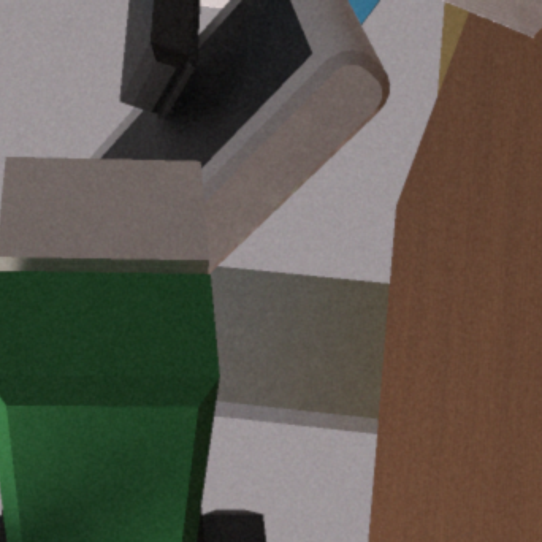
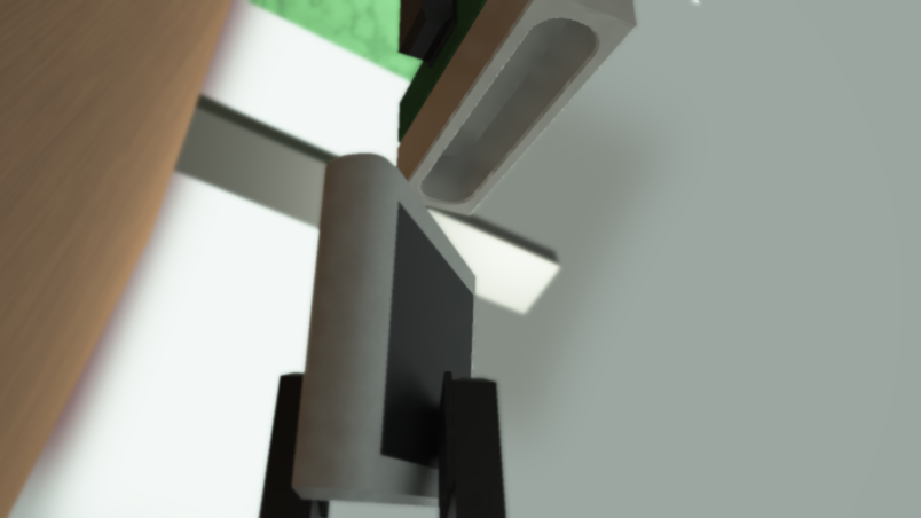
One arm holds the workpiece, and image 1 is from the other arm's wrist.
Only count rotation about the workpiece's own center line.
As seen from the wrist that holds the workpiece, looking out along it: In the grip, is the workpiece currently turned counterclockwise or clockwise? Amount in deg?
counterclockwise, 20 degrees
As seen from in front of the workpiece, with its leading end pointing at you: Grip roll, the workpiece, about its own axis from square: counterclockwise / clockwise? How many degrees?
clockwise, 20 degrees
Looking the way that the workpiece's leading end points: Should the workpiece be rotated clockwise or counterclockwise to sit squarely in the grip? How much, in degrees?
clockwise, 20 degrees
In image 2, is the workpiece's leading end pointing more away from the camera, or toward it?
away
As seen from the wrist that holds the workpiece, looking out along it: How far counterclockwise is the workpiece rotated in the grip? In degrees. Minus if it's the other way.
20
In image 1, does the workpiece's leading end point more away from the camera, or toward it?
toward
